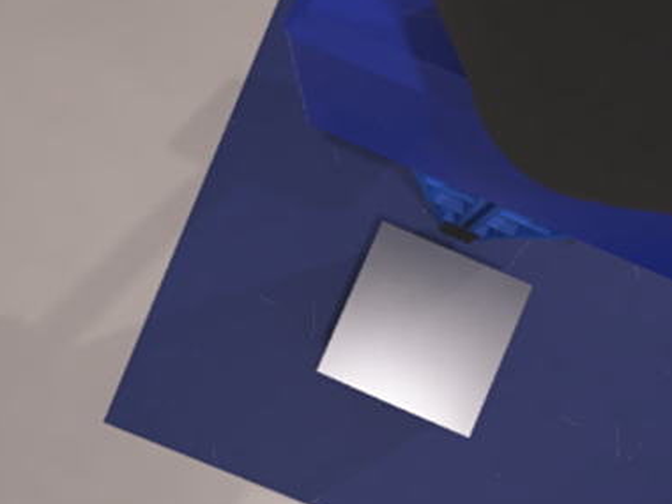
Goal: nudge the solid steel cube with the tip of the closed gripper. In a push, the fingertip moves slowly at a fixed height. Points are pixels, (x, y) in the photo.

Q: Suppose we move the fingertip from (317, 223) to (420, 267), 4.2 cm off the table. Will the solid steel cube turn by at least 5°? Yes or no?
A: Yes
